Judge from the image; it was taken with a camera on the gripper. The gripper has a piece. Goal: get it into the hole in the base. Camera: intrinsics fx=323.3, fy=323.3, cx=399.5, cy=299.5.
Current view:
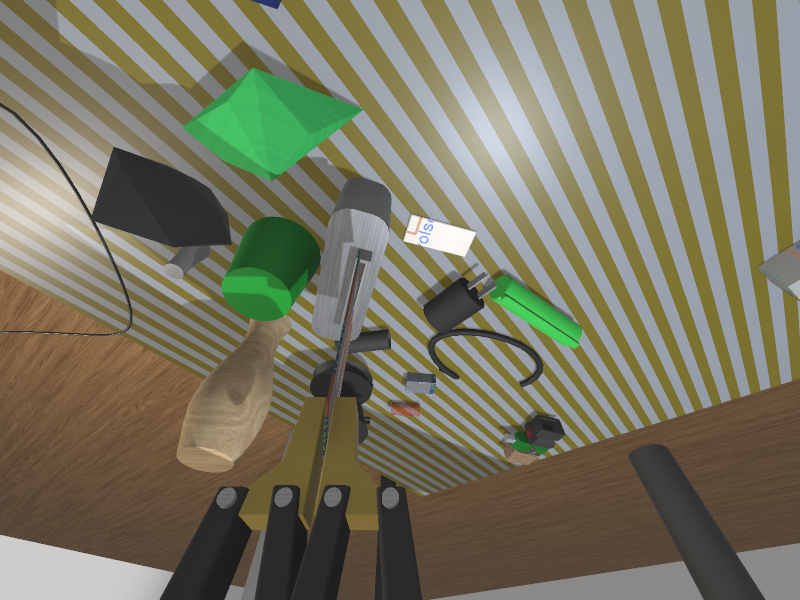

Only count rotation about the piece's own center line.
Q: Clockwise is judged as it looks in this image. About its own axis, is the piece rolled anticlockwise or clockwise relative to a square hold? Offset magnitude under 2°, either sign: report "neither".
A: Clockwise
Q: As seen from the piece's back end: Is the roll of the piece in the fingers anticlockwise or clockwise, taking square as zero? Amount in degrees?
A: Clockwise, 10.1°
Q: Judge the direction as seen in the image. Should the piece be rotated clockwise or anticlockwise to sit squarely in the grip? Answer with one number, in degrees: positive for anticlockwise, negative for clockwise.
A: 10.1
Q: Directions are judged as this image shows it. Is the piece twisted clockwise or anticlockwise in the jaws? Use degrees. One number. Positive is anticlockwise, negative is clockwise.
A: -10.1
